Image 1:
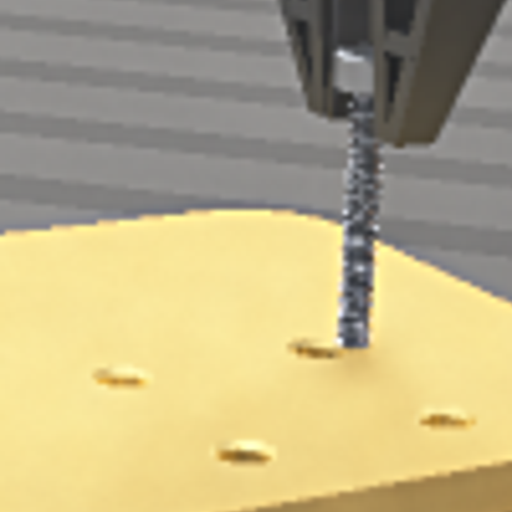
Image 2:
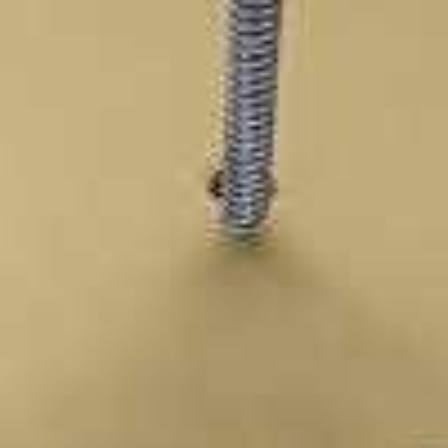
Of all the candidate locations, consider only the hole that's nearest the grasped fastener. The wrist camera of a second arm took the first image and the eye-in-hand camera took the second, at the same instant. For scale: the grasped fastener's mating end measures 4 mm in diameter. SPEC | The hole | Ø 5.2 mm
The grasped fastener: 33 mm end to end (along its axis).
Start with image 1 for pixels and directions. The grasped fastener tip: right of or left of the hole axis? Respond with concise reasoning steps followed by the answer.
Lower end at [352, 345], hole at [316, 348]
Gap along the axis ≈ 0.2 mm
Pushed straight in, it lands at [352, 346]
Its miss has a component of 35.7 px right
Scale that way ≈ 9.08 px/mm
Offset = 35.7 / 9.08 = 3.9 mm
=> right

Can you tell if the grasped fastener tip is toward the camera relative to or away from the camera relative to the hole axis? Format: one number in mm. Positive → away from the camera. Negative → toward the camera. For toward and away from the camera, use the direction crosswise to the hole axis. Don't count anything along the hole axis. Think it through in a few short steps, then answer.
Image 1: lower end at [352, 345], hole at [316, 348]
Image 2: lower end at [243, 216], hole at [243, 178]
Let g be the gap along the axis, d the offset away from image 1's camera, and s the offset to the right in image 1
s ≈ 3.9 mm
In image 1 it looks 0.6 mm out along the axis: 0.95 g + 0.31 d = 0.6
In image 2 it looks 0.2 mm across the axis (right is positive): 0.95 d - 0.3 s = 0.2
Solving: g = 0.2 mm, d = 1.4 mm
=> 1.4
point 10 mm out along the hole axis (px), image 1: [322, 260]
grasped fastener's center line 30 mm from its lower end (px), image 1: [370, 76]
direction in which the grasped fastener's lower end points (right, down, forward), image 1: [-0.06, 0.93, 0.37]
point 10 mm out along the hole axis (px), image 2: [250, 66]
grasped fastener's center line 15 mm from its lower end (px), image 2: [253, 43]
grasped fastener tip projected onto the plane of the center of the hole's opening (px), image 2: [243, 218]

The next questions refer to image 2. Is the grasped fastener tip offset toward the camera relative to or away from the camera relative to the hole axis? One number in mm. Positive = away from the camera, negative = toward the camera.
-4.2
